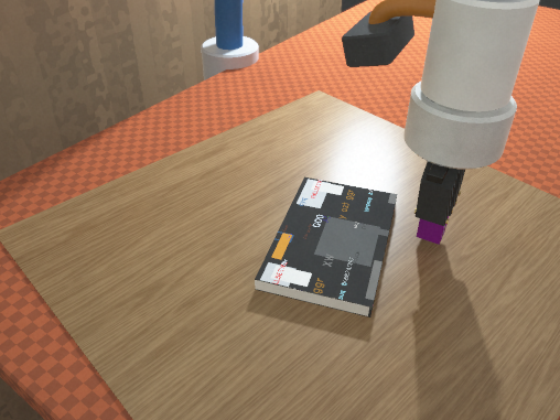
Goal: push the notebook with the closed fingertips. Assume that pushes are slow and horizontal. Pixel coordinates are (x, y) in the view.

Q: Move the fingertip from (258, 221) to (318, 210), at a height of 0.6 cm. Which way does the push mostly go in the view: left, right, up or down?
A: right

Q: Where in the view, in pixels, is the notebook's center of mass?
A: (332, 237)

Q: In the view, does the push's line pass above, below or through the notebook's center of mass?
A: Above it

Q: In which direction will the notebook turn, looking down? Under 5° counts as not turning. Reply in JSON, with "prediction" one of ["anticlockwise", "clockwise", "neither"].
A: {"prediction": "clockwise"}
